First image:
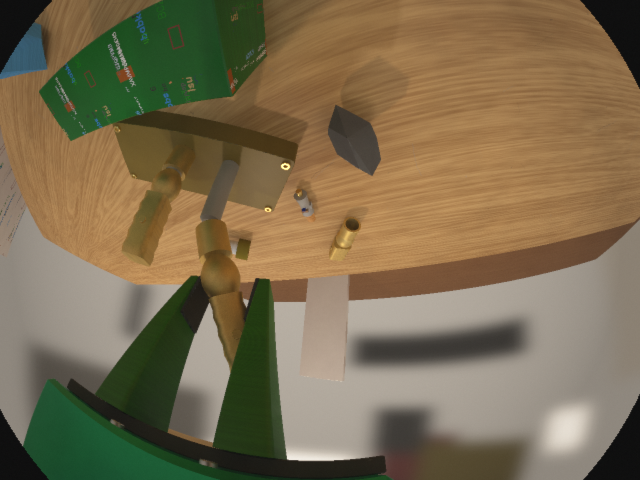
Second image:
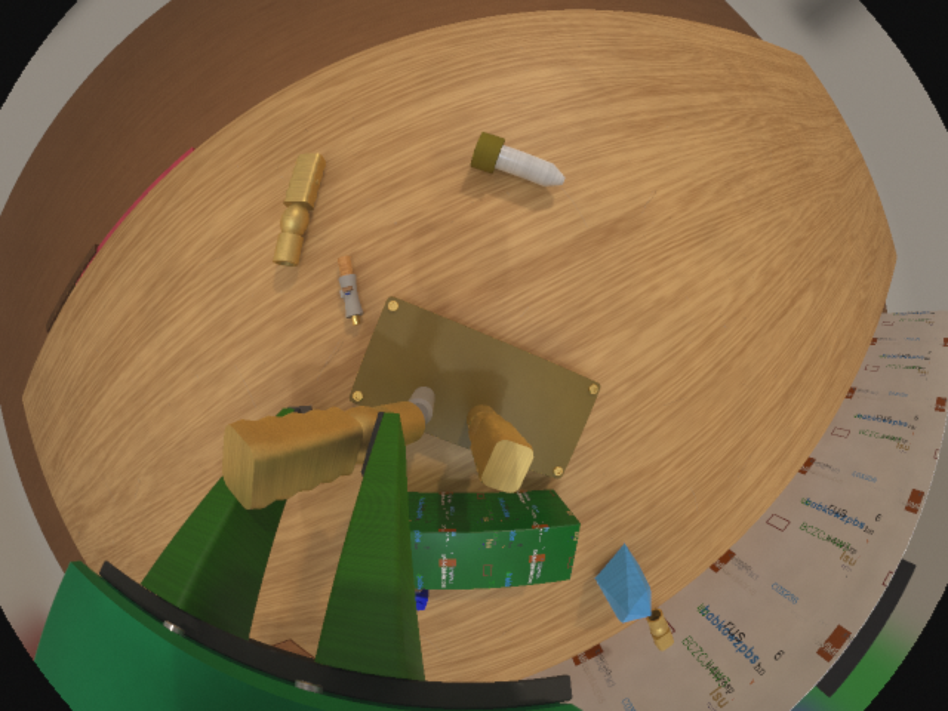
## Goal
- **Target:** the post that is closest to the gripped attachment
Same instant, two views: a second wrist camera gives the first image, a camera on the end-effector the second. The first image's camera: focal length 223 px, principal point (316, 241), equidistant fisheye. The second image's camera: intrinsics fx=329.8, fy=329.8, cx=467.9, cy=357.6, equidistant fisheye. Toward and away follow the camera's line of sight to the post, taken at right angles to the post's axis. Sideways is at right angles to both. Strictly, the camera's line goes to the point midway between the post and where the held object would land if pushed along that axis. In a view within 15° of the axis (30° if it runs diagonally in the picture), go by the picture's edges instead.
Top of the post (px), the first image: (208, 222)
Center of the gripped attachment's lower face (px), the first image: (210, 228)
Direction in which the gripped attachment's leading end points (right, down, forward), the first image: [-0.36, -0.85, 0.37]
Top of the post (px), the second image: (417, 413)
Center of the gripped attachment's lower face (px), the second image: (407, 422)
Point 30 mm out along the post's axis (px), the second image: (412, 429)
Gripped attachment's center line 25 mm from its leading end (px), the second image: (372, 432)
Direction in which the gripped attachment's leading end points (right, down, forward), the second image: [0.36, 0.01, 0.93]
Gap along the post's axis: 5.4 mm
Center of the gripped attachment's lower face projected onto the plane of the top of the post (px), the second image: (408, 419)
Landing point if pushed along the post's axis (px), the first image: (213, 220)
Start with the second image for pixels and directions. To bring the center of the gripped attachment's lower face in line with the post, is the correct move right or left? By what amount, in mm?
4.6 mm right
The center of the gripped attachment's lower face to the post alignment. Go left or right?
Right
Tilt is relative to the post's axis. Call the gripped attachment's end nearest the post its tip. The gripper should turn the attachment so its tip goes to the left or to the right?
So the tip goes to the left.
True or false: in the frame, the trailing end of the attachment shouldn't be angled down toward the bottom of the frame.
False
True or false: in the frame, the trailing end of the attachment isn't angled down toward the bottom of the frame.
True
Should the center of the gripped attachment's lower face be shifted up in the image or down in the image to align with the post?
Up
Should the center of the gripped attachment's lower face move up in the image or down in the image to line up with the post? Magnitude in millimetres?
3.1 mm up
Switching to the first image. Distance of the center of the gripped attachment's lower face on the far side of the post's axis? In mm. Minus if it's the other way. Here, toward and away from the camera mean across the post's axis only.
-5.1
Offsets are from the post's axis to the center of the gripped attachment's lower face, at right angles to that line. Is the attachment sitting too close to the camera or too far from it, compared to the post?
Too close
